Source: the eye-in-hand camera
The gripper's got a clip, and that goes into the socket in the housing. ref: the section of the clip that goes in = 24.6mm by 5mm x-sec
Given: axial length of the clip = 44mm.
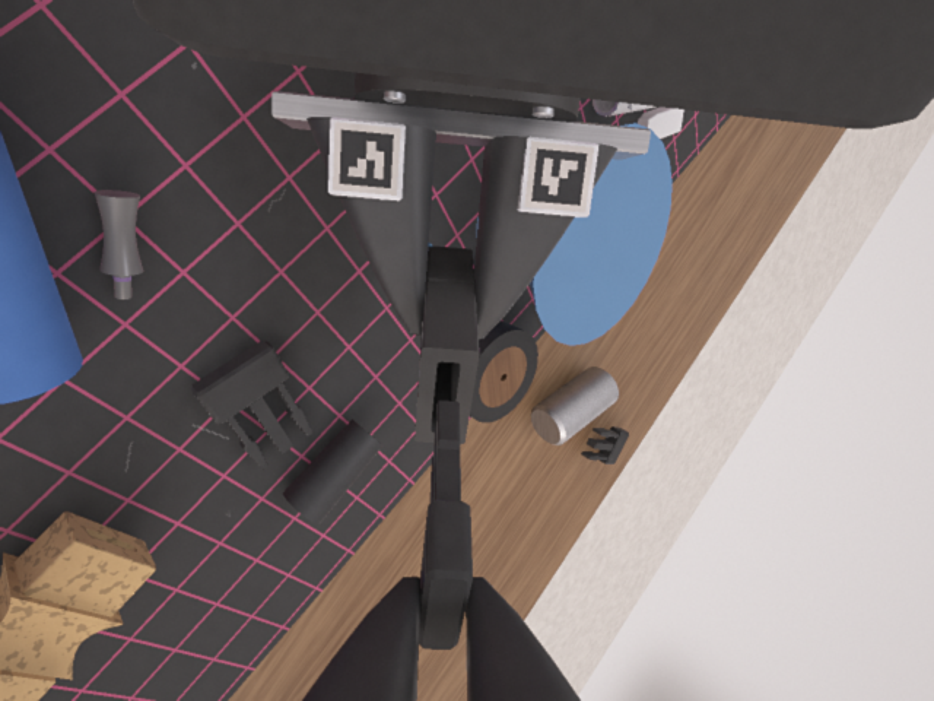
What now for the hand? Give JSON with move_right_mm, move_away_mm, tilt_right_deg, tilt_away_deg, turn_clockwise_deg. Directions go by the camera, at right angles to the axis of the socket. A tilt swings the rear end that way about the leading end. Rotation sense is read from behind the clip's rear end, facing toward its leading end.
{"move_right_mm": 0.0, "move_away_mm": -0.3, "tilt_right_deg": 0, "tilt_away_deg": 0, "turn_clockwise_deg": 0}

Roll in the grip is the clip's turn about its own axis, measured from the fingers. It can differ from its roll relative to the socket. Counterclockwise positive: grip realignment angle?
+4°
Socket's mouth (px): [444, 399]
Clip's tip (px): [444, 434]
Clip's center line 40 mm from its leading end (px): [443, 597]
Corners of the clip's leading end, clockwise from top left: [437, 400], [459, 401], [450, 464], [431, 463]
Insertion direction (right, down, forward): [-0.01, -0.63, 0.78]
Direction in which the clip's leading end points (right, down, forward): [-0.01, -0.63, 0.78]
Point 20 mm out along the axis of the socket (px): [444, 461]
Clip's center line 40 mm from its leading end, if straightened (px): [442, 597]
